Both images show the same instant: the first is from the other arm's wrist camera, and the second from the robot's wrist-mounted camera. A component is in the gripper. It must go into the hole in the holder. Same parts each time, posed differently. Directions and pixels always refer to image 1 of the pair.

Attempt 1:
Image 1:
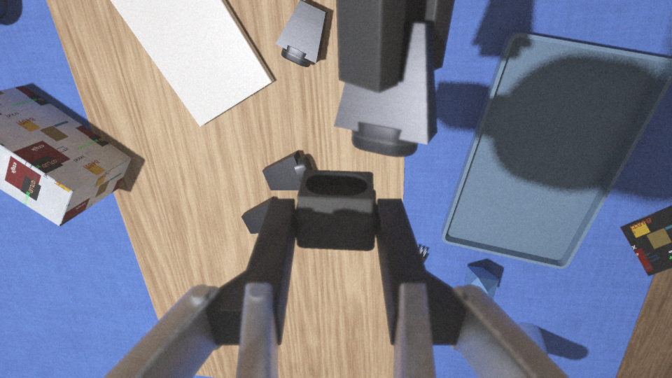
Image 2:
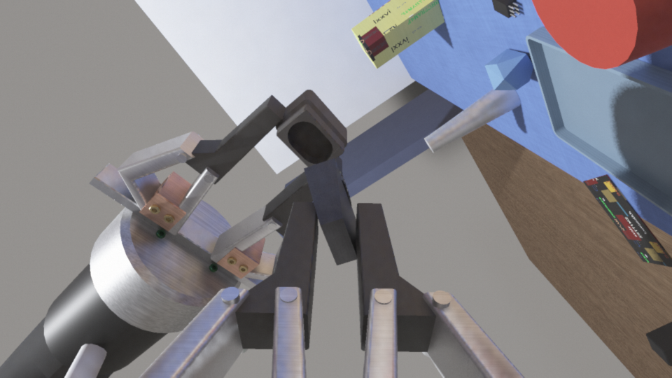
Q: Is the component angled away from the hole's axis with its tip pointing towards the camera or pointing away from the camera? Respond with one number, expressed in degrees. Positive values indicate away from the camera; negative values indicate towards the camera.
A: -7
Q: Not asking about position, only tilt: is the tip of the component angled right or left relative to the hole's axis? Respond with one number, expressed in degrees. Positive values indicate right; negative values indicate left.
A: -2
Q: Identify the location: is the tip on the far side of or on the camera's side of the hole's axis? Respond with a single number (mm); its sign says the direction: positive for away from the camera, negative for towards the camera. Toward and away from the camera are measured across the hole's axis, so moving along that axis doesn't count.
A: -1.4
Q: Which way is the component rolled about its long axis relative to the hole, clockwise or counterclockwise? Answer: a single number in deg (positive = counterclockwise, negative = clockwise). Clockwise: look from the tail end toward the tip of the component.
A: -23
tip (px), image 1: (383, 146)
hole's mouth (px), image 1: (336, 183)

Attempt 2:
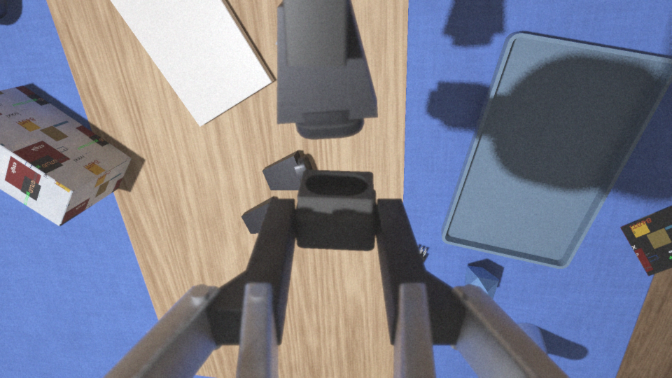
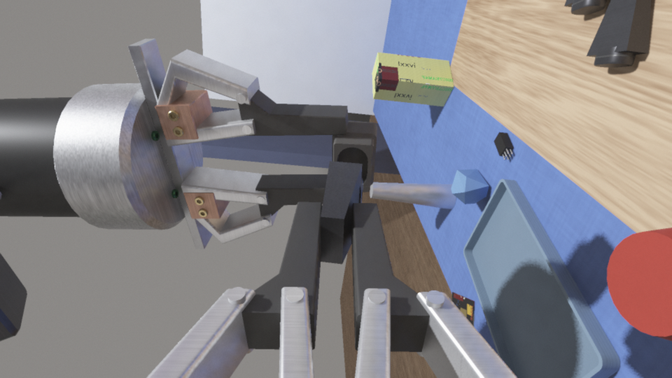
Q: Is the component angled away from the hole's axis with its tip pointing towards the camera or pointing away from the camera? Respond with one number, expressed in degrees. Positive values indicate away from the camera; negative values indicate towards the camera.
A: 2
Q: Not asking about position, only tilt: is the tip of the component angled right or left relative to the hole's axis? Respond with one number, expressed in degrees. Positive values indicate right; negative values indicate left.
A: 6
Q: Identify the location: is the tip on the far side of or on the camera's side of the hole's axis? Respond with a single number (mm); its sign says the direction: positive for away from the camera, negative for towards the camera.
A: -0.8
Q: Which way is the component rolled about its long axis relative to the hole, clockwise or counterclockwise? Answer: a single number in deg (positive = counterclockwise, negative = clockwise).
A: 0
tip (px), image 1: (330, 128)
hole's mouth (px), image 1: (336, 183)

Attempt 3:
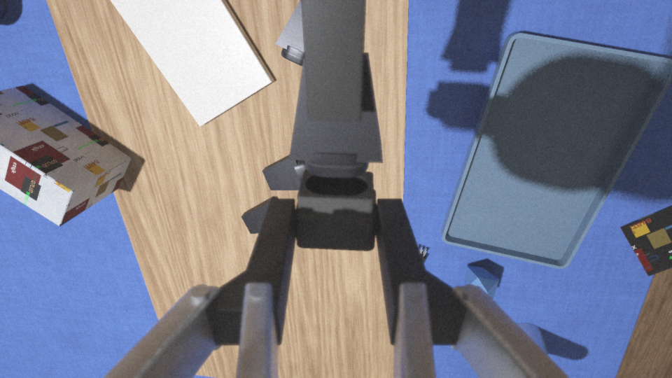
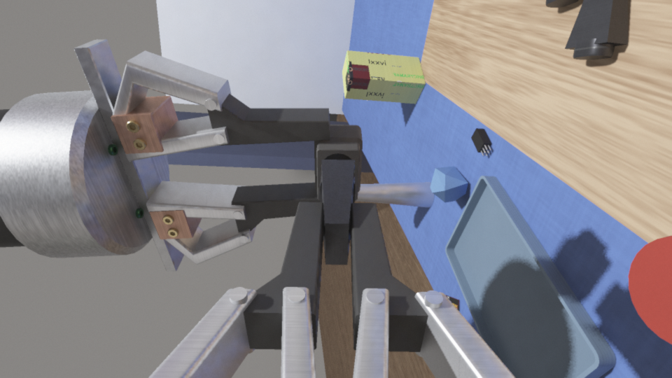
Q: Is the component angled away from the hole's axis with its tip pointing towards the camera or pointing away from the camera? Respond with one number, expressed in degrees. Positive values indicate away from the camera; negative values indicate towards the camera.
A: 0
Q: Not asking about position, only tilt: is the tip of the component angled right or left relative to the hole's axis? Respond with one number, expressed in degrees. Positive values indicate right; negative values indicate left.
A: 0
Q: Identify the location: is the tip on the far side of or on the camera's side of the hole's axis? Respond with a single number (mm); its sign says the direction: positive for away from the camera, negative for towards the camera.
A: 0.0
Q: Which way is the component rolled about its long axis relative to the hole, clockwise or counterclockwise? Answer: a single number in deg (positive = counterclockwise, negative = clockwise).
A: 0
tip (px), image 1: (336, 167)
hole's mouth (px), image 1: (336, 183)

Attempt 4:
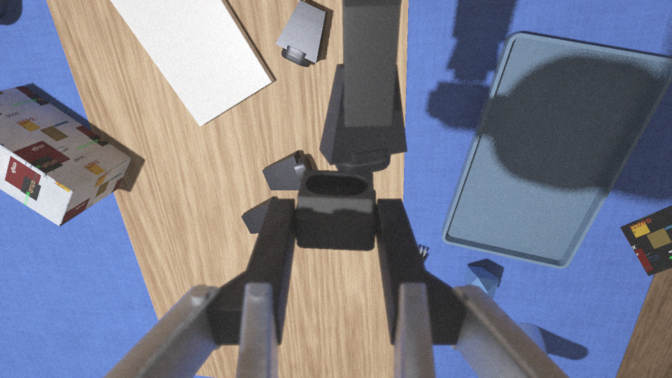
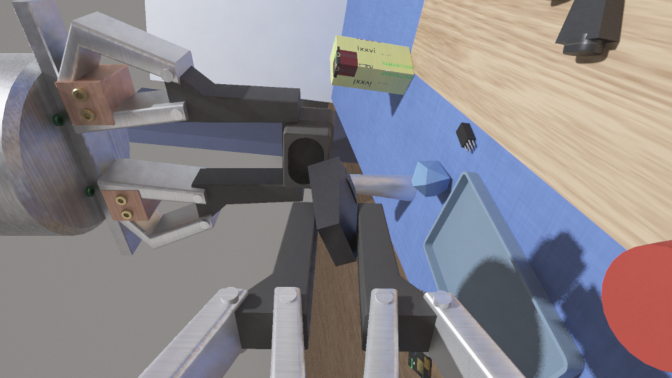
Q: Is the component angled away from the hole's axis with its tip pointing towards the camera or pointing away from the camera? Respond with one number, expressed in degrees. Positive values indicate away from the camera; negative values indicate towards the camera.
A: -1
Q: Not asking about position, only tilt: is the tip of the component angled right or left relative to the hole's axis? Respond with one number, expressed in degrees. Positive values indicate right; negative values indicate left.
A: 0
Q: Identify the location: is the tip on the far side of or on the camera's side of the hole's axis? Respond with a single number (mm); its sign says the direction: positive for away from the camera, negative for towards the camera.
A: 13.0
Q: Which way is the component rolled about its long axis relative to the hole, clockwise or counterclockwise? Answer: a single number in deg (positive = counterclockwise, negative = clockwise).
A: 24
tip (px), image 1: (362, 164)
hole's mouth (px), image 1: (336, 183)

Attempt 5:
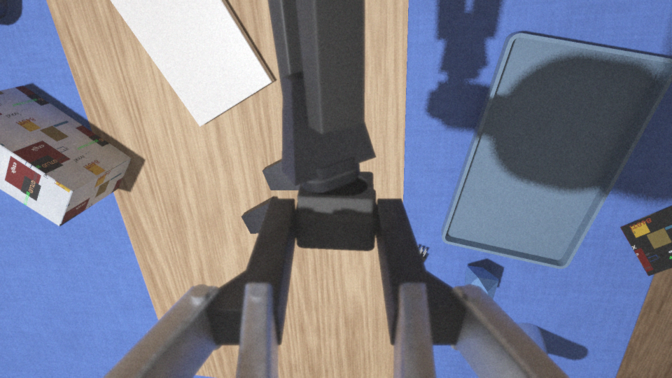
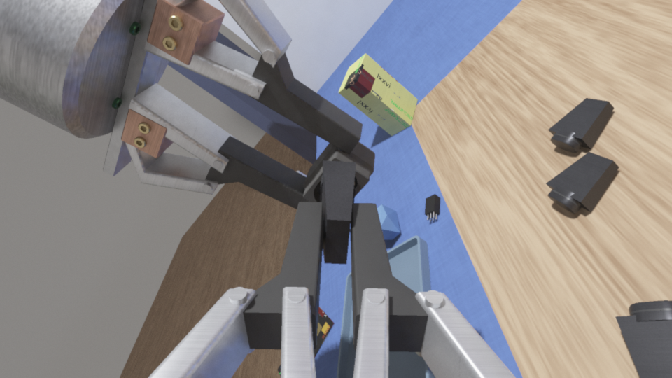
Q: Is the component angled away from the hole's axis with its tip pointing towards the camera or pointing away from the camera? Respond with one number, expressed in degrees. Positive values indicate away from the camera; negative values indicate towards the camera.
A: -4
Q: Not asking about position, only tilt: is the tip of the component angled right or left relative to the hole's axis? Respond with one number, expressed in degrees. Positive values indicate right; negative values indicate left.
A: 7
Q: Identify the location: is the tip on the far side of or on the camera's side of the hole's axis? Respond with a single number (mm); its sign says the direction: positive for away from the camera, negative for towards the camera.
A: 0.2
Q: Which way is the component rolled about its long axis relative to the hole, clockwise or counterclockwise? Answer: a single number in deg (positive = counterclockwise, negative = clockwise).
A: 31
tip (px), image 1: (331, 179)
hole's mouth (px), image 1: (336, 183)
